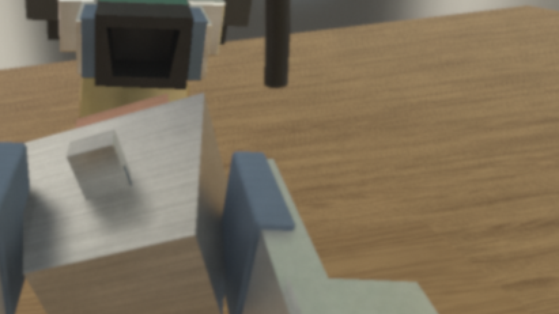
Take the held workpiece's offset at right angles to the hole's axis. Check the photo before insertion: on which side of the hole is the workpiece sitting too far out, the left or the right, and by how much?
The left, 3.2 mm
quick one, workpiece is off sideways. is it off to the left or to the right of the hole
to the left
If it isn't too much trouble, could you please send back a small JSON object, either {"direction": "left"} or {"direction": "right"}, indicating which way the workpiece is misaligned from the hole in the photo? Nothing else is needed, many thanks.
{"direction": "left"}
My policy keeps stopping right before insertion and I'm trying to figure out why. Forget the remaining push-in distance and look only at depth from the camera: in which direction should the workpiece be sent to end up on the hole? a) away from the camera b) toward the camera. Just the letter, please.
a
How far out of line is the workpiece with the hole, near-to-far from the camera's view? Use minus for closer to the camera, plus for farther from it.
-0.8 mm
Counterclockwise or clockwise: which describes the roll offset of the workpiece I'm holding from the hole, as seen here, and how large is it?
Counterclockwise, 20°.
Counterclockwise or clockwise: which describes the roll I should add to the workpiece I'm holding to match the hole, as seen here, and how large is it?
Clockwise, 20°.
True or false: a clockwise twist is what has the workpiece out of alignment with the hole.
False
